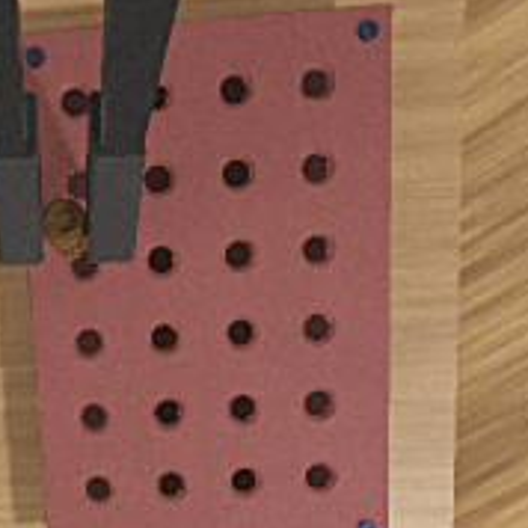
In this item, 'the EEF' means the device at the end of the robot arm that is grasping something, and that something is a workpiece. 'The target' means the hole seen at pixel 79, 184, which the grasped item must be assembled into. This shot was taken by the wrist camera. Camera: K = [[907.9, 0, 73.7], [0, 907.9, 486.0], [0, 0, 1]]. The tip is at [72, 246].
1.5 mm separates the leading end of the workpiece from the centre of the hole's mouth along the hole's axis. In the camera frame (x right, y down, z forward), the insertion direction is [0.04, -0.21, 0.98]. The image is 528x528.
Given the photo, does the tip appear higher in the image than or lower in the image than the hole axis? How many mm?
14.1 mm lower
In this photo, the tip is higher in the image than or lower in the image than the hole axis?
lower
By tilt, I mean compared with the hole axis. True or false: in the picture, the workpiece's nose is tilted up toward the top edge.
False
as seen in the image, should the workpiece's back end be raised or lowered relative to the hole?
it should be lowered.
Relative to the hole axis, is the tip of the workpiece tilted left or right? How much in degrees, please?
1 degree right
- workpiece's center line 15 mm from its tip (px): [68, 234]
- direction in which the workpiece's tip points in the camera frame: [0.05, -0.09, 0.99]
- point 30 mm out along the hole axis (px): [74, 167]
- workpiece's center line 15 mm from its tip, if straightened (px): [69, 243]
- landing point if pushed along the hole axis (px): [72, 247]
